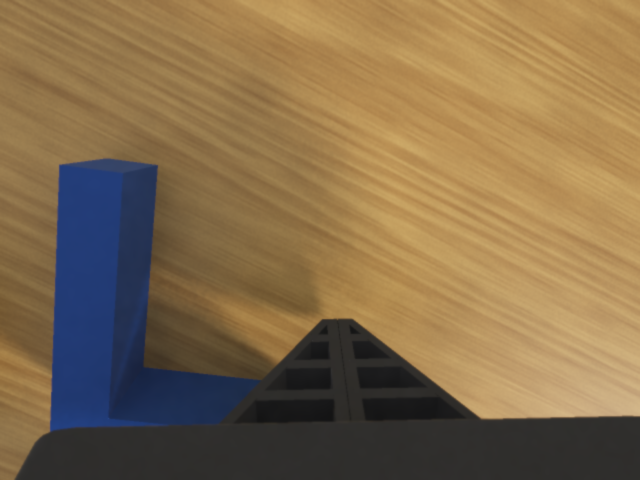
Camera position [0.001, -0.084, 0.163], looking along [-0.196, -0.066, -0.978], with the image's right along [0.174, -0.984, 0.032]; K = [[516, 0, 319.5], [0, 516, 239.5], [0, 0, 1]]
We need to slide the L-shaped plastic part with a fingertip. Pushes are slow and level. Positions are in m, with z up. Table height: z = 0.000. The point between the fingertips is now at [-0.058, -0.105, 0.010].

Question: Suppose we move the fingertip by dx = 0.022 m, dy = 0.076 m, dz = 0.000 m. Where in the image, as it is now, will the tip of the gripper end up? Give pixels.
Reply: [100, 226]

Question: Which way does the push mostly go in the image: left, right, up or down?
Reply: left

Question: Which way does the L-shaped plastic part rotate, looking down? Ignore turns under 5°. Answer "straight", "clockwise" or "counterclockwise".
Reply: counterclockwise
